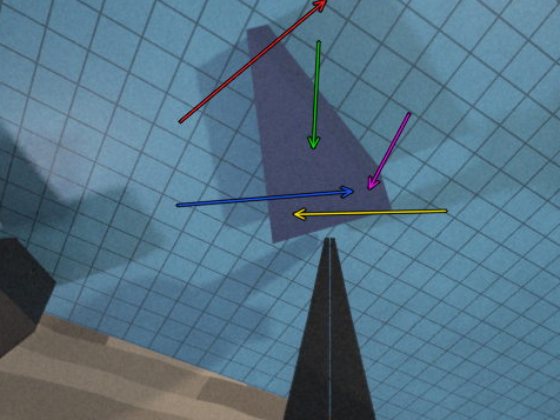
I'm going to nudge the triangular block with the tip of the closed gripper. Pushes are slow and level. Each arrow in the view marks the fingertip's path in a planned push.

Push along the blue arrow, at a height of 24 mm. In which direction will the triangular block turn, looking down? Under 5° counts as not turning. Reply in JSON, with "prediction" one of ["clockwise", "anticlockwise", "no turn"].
{"prediction": "anticlockwise"}

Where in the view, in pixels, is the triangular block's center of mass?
(310, 152)

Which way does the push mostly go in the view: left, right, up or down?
right

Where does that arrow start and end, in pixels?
From (177, 205) to (351, 191)
